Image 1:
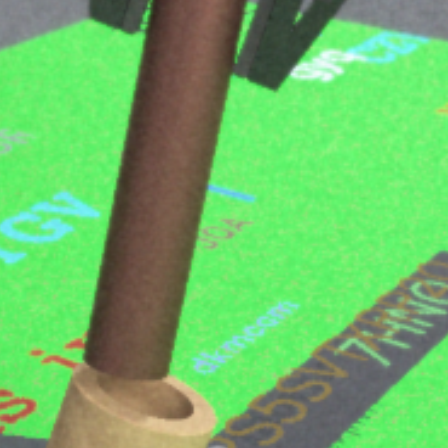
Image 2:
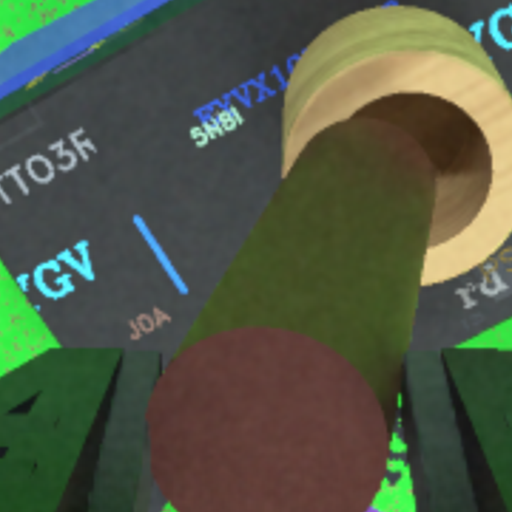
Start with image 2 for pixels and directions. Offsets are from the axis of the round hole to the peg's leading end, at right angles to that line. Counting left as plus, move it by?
-4.4 mm
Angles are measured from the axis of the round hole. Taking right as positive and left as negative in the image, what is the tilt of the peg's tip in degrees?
7°
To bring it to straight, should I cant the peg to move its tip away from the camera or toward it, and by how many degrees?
Tip toward the camera, 6°
